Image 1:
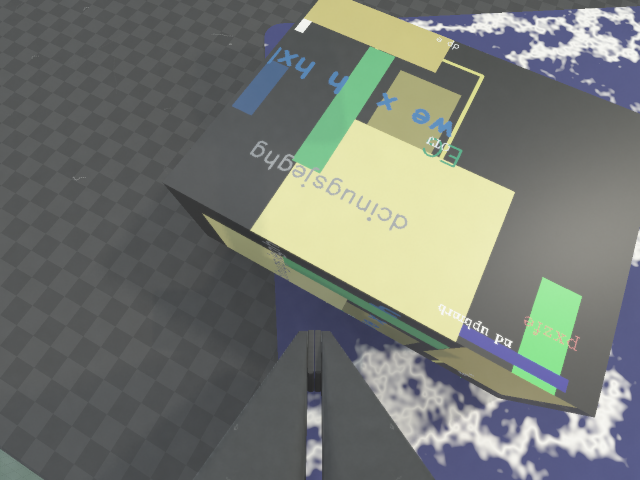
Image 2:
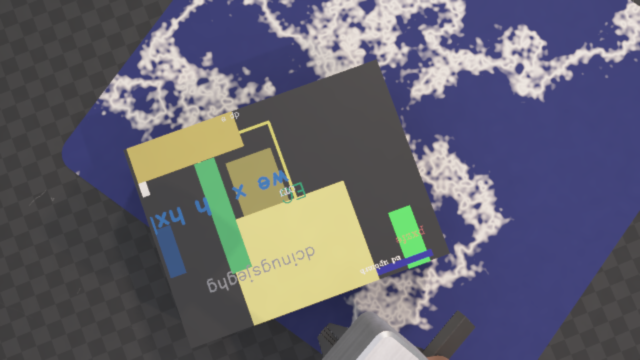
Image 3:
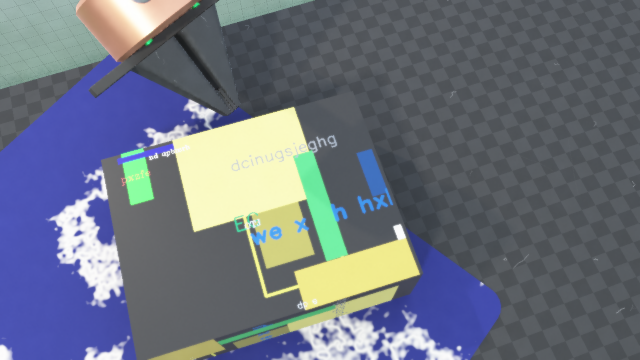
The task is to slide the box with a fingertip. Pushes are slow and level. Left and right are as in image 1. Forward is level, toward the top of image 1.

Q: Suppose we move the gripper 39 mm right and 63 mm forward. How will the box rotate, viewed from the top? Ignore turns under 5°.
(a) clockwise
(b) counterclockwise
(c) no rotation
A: c

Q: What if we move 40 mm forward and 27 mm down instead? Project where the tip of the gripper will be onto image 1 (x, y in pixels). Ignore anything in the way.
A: (315, 253)

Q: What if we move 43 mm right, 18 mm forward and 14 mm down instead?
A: (421, 296)
